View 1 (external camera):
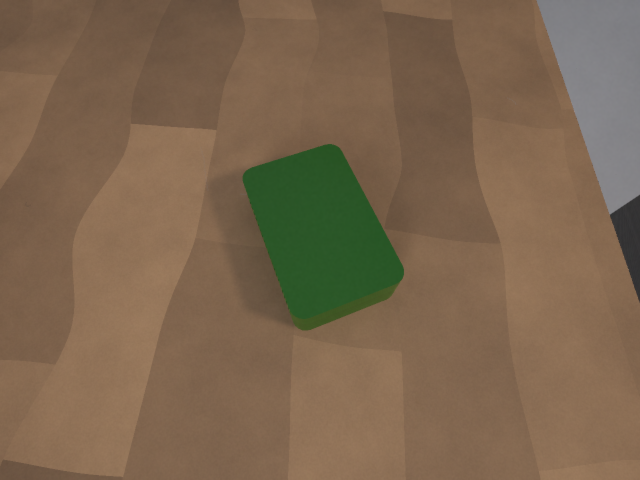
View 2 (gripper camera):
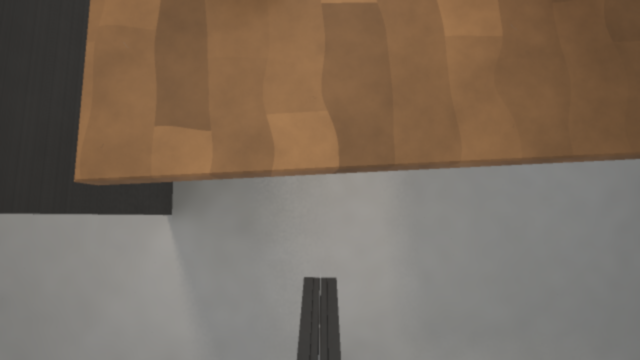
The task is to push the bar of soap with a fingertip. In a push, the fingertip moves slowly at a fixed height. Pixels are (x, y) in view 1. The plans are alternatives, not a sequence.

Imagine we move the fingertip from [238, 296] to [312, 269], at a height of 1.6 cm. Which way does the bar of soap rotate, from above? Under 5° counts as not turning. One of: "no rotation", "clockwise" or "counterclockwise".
counterclockwise

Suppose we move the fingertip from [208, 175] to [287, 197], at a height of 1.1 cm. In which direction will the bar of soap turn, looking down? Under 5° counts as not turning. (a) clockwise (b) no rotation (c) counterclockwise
a

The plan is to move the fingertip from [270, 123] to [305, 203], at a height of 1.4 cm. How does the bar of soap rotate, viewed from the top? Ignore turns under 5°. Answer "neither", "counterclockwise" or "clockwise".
neither

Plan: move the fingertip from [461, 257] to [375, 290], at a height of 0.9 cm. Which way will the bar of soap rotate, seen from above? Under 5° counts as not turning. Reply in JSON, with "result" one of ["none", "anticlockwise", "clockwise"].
{"result": "clockwise"}

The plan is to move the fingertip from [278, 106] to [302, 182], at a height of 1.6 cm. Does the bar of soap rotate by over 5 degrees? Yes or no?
No

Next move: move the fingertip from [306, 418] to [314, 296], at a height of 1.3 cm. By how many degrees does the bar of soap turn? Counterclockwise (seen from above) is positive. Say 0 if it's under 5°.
0
